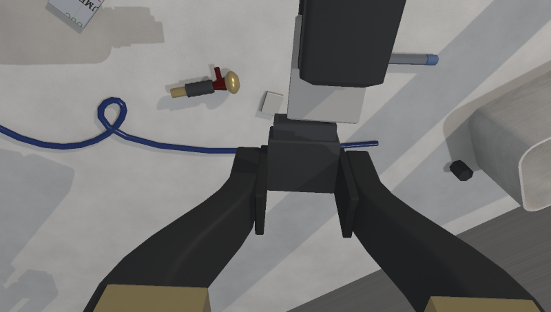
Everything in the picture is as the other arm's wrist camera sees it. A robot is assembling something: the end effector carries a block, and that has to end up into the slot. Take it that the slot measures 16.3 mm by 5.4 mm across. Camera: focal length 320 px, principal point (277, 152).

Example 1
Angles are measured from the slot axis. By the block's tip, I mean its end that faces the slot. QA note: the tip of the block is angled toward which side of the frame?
Left
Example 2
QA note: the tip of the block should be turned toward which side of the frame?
Right
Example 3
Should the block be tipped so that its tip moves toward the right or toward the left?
Its tip should move toward the right.
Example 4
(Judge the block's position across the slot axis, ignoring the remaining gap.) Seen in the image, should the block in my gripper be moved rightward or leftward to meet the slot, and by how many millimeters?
Leftward, 4.4 mm
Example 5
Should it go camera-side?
No.
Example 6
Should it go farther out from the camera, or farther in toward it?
Farther out from the camera, 25.4 mm.
